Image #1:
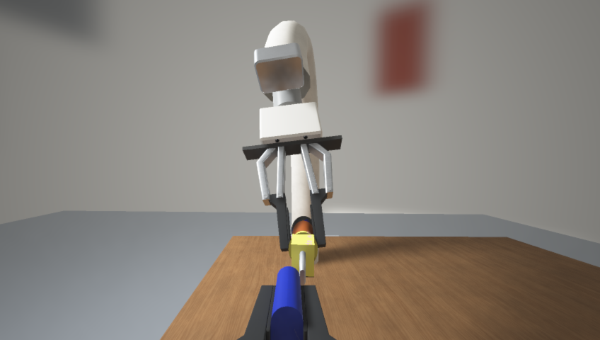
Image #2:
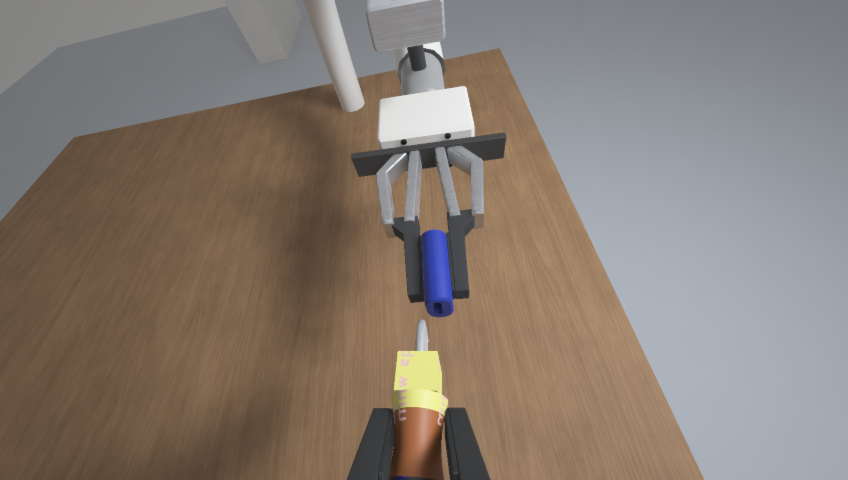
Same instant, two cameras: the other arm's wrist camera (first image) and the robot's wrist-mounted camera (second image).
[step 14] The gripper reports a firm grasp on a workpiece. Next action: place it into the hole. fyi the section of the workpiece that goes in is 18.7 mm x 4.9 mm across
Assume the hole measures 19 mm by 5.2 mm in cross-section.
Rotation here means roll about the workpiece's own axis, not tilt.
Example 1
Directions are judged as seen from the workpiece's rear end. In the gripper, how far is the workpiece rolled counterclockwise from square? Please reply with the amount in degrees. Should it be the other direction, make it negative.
6
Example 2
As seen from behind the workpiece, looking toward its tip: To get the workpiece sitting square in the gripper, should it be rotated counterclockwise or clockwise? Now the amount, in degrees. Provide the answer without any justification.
clockwise, 6°
